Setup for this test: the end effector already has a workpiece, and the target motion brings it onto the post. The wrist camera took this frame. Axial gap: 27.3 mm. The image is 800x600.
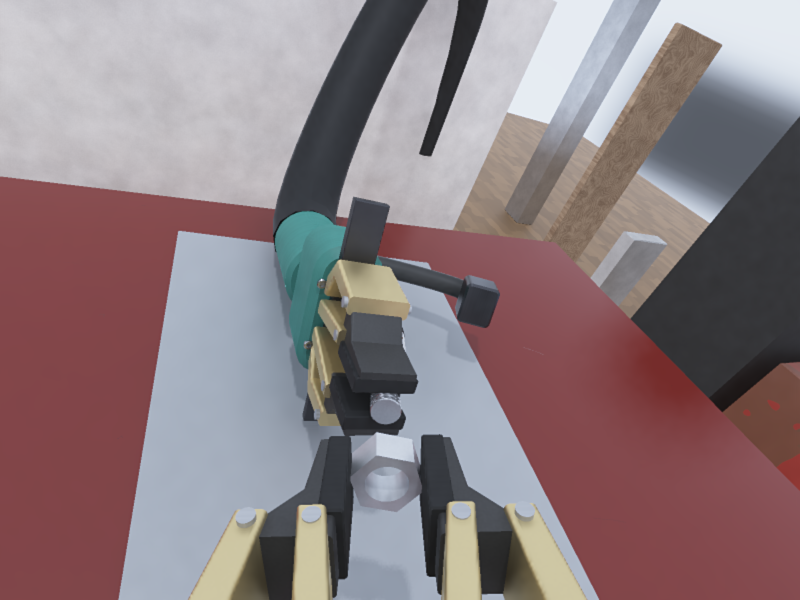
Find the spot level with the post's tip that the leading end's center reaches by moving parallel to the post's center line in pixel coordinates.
(385, 407)

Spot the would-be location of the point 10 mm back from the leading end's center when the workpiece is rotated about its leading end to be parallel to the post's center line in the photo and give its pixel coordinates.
(386, 484)

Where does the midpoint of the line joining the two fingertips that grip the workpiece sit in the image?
(386, 467)

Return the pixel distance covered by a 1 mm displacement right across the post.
2.7

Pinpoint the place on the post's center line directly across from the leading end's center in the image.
(386, 464)

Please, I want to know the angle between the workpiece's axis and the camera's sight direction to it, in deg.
41°

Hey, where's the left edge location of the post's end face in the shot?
(370, 412)

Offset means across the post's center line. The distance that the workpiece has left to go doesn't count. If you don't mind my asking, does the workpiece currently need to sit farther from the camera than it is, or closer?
farther

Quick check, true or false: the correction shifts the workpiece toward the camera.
False

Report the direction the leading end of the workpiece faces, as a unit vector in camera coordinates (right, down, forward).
[-0.04, -0.38, 0.93]

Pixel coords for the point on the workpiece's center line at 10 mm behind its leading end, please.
(386, 484)

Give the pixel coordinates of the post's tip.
(385, 411)

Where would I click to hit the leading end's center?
(386, 459)

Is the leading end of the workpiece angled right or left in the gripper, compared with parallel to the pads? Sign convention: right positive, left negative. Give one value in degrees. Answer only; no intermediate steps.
0
